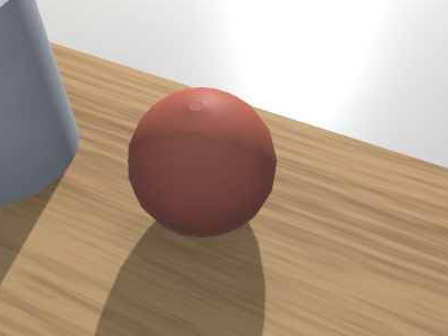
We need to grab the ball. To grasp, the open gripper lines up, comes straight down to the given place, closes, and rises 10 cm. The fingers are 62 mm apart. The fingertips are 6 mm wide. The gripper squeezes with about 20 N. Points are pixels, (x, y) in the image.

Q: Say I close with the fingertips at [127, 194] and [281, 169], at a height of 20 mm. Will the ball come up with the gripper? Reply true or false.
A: true
